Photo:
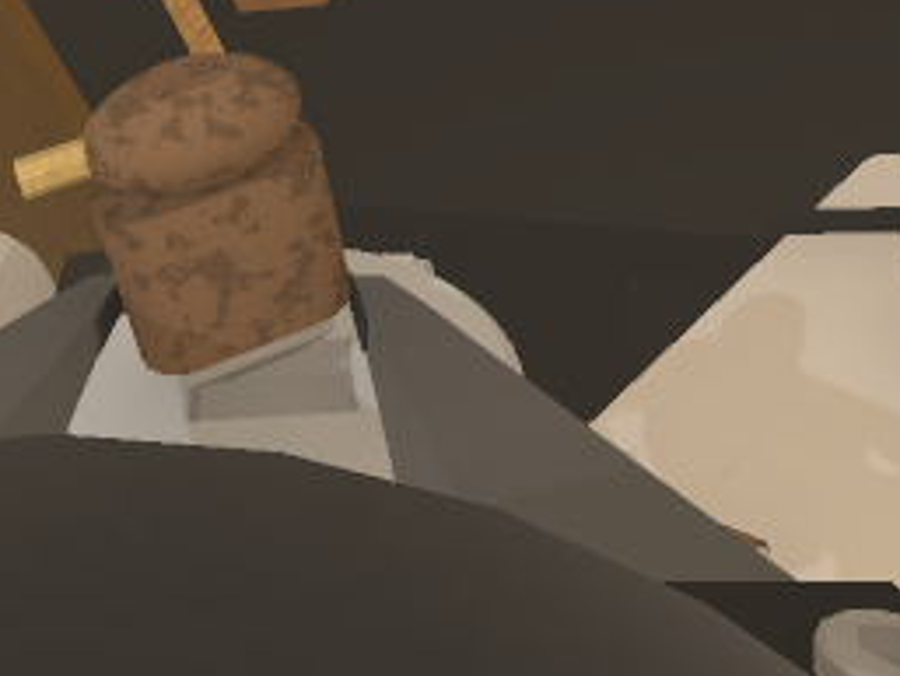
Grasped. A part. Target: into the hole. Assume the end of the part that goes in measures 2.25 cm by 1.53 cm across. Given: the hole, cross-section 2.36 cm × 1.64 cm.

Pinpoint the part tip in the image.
[255, 352]
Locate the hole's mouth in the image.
[271, 374]
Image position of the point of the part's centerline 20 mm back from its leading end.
[225, 243]
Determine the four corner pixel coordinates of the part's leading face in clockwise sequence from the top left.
[216, 351], [280, 326], [296, 353], [228, 380]
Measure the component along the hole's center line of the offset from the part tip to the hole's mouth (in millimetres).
1.0
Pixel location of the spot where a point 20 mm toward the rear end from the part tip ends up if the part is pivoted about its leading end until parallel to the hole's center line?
[244, 240]
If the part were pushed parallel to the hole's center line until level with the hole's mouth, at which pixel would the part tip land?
[256, 358]
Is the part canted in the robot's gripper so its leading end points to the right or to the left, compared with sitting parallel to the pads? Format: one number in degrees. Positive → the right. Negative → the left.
12
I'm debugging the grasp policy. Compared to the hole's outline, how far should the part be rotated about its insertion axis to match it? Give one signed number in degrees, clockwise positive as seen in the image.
18°
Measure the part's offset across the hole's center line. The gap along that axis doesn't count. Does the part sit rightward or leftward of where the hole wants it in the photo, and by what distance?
Leftward, 2.0 mm
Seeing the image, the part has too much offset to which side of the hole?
The left
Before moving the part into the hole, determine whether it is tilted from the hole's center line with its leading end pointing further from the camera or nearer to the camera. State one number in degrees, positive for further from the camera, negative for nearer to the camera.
0
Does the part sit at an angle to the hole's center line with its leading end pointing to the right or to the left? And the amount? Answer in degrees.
8° right
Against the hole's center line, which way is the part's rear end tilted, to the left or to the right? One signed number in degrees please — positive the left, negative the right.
8
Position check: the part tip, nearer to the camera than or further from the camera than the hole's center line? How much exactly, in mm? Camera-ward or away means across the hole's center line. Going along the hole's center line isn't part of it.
4.0 mm further
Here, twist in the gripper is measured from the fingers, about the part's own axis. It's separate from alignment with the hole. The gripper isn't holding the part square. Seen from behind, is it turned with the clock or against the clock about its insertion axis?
It's turned against the clock.
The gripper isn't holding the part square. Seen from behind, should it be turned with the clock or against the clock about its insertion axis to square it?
It should be turned with the clock.
